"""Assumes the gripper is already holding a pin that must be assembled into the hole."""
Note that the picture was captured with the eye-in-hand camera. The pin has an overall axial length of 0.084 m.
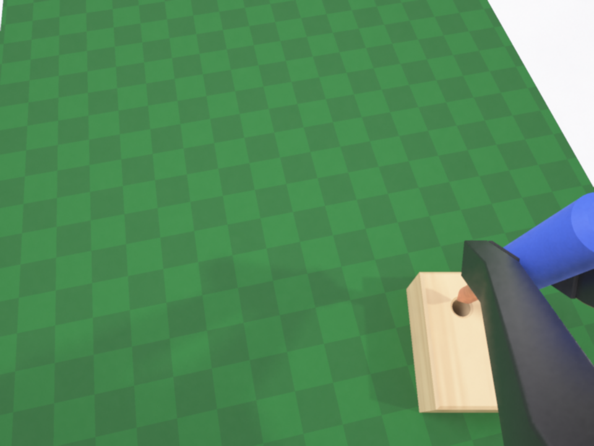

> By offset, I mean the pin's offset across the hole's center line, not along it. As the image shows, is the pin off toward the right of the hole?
No
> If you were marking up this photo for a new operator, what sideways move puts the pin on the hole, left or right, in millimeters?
Right, 2 mm
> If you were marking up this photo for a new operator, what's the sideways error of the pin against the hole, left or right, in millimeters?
Left, 2 mm
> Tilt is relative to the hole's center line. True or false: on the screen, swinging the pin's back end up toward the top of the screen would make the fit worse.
False
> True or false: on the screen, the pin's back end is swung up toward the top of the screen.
False
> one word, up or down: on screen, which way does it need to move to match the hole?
down
